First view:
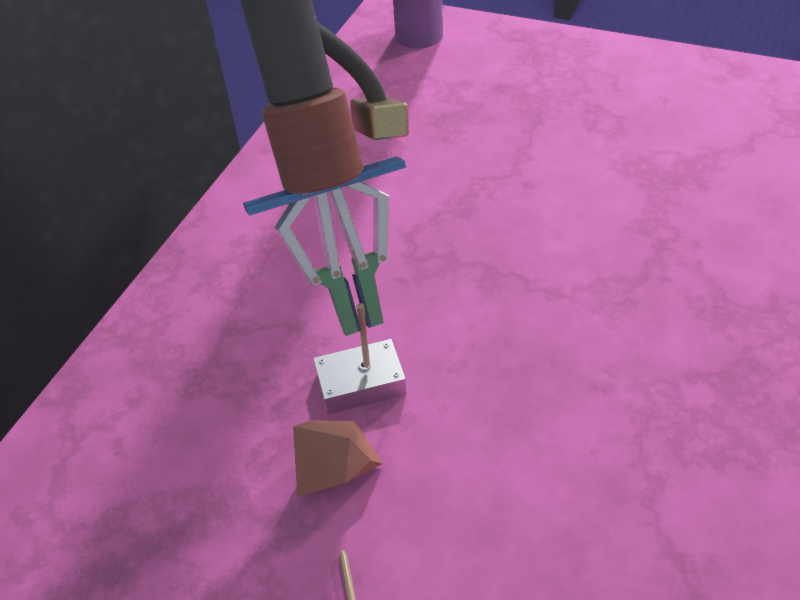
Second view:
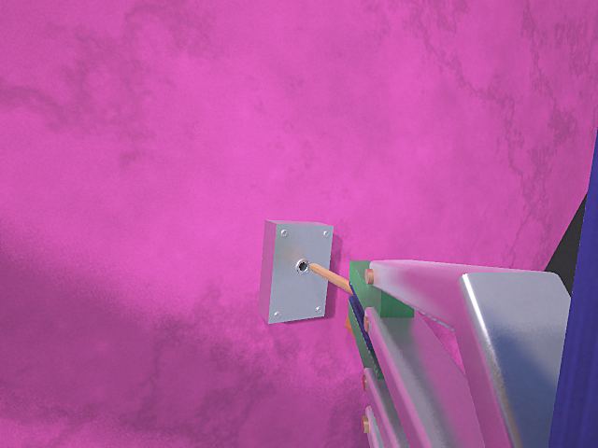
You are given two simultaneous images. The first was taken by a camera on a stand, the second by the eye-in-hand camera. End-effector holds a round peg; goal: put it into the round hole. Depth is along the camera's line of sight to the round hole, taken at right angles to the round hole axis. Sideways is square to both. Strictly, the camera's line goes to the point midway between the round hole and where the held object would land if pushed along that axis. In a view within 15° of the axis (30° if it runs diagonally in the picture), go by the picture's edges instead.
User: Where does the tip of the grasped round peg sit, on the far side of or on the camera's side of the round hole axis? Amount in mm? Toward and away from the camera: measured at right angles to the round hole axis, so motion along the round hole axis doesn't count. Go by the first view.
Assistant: Camera's side, 4.2 mm
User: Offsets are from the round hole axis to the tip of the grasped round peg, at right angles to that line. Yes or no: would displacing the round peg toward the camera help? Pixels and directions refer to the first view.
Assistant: No
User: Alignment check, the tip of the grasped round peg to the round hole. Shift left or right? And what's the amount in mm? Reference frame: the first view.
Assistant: Left, 1.8 mm
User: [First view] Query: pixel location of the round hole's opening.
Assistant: [364, 364]
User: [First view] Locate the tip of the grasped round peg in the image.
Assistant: [367, 366]
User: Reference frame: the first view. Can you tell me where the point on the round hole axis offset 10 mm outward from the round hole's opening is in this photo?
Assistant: [363, 356]
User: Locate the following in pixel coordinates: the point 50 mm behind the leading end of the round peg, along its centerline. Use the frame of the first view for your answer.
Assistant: [362, 323]
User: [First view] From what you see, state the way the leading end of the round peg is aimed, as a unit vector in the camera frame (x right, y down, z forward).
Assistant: [0.04, 0.69, 0.73]
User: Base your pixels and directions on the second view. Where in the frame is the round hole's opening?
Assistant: [303, 266]
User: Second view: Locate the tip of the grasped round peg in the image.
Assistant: [311, 265]
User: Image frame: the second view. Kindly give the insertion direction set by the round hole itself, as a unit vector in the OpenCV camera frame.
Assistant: [-0.44, -0.13, 0.89]
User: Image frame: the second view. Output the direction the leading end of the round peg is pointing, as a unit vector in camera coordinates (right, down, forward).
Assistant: [-0.43, -0.12, 0.89]
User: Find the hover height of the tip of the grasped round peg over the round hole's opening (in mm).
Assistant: 2.3 mm
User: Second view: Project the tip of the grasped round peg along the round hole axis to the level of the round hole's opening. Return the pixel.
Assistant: [309, 264]
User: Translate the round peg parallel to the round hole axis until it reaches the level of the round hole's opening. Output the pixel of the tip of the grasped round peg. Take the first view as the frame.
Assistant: [367, 368]
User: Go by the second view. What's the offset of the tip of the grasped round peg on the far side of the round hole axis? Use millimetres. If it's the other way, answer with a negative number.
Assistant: +3.4
